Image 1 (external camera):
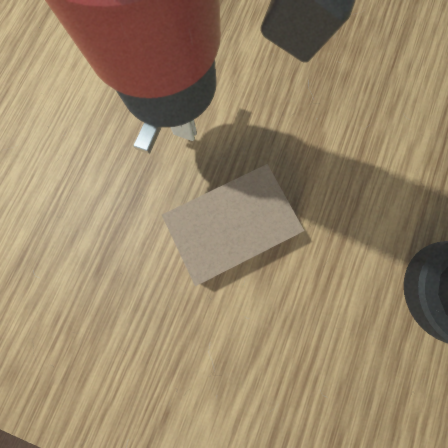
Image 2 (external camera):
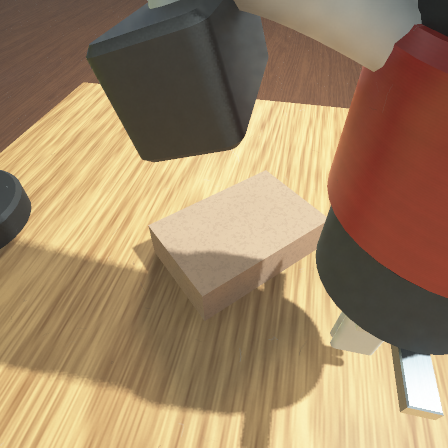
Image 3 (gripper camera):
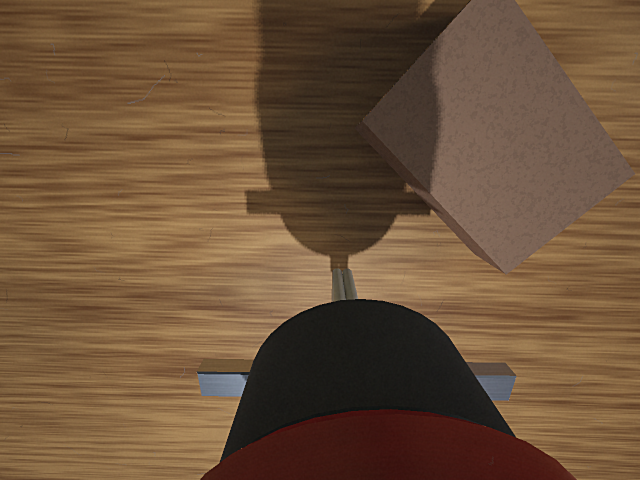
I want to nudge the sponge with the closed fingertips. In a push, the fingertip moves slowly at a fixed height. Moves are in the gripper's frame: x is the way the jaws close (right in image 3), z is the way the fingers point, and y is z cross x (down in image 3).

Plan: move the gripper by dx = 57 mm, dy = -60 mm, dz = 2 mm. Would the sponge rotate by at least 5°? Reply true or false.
false
